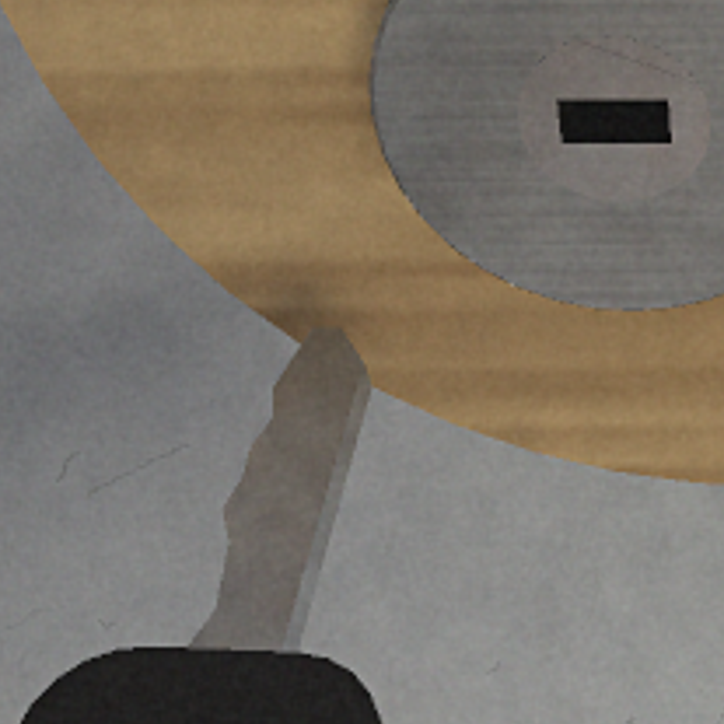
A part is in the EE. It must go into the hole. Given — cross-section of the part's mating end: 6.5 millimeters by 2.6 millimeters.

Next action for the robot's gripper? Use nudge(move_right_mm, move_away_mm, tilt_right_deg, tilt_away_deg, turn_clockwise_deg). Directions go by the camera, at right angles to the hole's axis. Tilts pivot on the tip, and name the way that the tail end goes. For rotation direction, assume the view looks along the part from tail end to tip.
nudge(14.0, -20.8, -1, -11, 0)

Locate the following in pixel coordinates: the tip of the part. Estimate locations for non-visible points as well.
[331, 339]

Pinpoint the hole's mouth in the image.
[614, 121]

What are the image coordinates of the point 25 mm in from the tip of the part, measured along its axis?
[232, 660]

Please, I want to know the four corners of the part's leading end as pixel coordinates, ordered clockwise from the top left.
[312, 326], [340, 327], [349, 352], [321, 351]

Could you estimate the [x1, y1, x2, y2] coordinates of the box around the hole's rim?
[556, 98, 671, 143]

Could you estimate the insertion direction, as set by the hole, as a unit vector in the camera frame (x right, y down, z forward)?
[0.00, -0.62, 0.78]

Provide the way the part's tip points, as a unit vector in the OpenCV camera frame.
[0.05, -0.76, 0.65]

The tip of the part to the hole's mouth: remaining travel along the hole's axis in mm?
3.8 mm

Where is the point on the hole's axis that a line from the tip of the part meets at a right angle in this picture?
[608, 152]

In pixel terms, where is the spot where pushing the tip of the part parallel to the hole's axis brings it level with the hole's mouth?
[342, 306]
